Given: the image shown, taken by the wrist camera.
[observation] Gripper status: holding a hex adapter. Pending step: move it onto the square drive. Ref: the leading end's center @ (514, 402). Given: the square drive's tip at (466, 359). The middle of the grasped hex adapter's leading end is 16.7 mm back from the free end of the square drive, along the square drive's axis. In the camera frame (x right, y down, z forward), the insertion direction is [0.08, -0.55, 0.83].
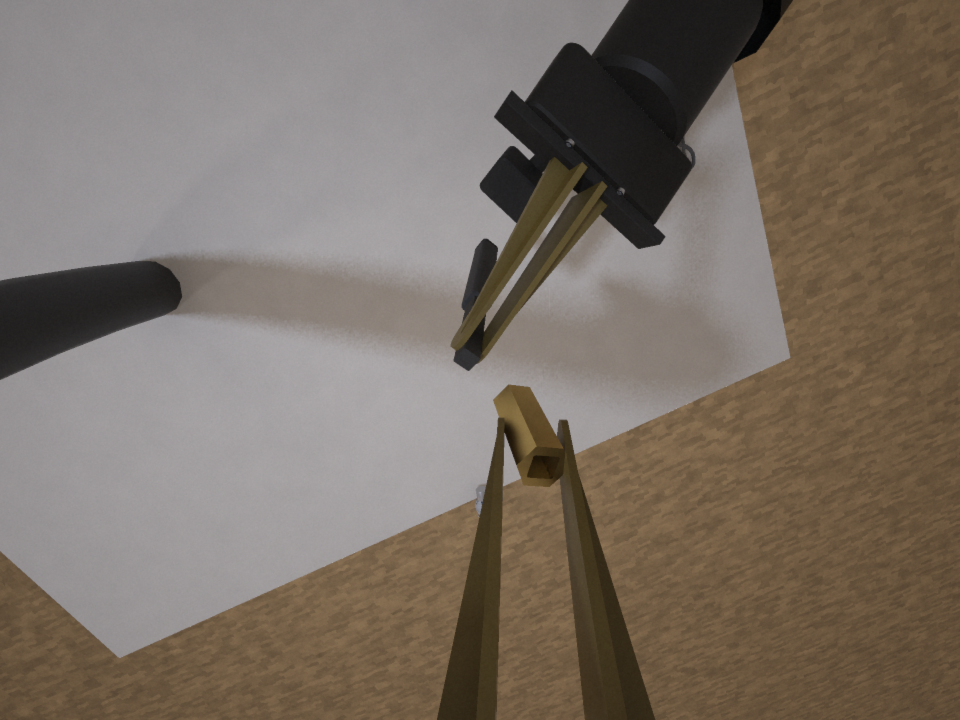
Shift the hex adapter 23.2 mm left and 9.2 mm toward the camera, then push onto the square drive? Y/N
No. Tilt the hex adapter's back end 13° left and 8° away from the camera, pivoting on its leading end. Roll it 25° clockwise, as seen from its back end. Then make that move, and guide it straight on.
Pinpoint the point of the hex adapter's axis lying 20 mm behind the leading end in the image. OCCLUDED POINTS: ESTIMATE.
(525, 428)
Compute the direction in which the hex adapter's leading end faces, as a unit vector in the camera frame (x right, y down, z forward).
[-0.14, -0.44, 0.89]
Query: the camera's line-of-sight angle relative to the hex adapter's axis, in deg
35
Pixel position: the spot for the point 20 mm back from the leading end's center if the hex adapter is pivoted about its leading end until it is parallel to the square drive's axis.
(514, 433)
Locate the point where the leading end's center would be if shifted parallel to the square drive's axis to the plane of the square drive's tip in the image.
(514, 380)
